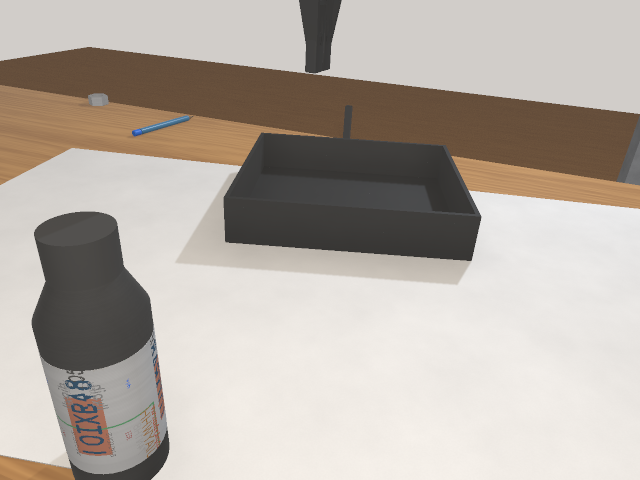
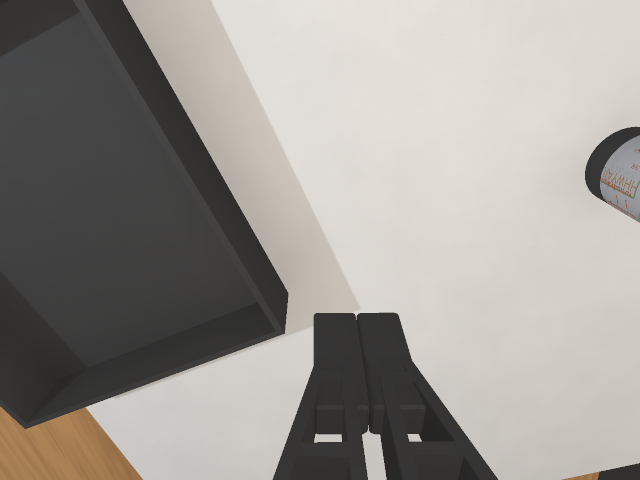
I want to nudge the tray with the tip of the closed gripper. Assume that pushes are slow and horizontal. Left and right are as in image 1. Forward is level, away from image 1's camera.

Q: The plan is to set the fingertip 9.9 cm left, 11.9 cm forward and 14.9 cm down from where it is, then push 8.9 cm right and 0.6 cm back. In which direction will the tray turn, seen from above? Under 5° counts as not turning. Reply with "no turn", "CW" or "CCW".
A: CCW
